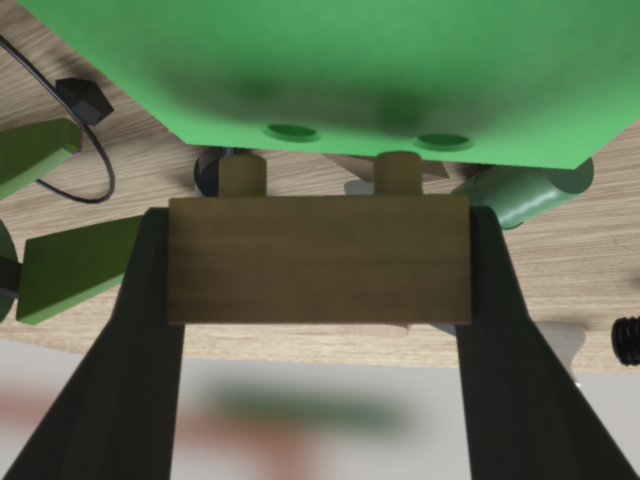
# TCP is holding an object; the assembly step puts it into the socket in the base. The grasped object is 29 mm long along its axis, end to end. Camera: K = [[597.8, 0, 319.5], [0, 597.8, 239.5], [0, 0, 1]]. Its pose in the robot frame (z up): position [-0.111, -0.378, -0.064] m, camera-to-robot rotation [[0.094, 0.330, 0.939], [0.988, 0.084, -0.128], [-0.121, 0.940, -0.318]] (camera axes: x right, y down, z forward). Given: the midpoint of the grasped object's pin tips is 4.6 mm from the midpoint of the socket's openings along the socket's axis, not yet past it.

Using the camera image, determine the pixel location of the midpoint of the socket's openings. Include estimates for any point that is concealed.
(365, 138)
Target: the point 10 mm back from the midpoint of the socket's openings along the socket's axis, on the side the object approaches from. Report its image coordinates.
(360, 193)
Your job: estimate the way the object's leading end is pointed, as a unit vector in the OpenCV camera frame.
[0.00, -1.00, 0.08]
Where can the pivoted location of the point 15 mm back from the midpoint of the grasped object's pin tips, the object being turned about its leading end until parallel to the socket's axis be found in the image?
(311, 241)
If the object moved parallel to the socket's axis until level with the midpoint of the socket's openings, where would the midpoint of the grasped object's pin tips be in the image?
(322, 131)
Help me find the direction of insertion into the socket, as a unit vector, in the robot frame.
[-0.21, 0.00, -0.98]
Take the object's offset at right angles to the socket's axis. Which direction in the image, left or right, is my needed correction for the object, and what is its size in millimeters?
Right, 7.8 mm
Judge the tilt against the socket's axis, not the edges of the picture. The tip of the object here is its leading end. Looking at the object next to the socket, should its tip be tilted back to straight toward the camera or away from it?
Its tip should be tilted back away from the camera.
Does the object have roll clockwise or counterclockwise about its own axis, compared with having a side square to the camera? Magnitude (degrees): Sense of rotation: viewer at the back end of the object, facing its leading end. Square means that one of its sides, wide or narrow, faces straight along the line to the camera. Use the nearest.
4° counterclockwise
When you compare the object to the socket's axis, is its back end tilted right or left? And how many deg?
6° right
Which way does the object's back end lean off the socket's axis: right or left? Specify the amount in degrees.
6° right
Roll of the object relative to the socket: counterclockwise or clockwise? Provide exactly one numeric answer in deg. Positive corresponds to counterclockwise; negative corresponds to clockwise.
-3
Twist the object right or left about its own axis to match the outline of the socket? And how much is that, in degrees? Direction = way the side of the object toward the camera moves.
3° left
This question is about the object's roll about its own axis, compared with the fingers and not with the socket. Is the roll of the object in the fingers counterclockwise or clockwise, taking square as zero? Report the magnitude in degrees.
4° counterclockwise
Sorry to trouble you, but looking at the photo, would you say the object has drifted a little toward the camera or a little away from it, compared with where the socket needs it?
toward
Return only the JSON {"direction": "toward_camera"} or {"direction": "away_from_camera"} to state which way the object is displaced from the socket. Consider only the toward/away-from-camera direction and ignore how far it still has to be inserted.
{"direction": "toward_camera"}
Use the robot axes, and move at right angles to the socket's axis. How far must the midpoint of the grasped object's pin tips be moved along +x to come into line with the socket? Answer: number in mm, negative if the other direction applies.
2.9
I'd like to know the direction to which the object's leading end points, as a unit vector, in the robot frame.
[-0.26, -0.10, -0.96]
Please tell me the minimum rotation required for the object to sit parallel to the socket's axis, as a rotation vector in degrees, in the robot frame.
[5, -3, -1]
